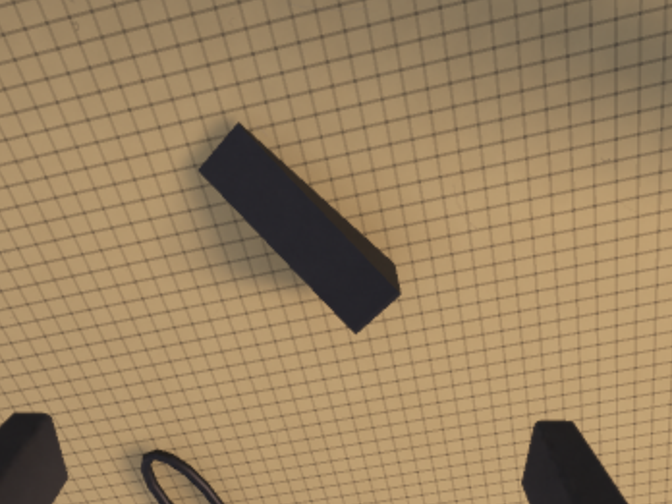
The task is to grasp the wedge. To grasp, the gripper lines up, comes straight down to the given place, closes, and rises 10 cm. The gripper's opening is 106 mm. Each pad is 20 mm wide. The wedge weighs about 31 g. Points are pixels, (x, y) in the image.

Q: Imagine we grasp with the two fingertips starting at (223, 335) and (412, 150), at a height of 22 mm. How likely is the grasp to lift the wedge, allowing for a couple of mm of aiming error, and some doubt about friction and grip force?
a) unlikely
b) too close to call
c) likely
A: b
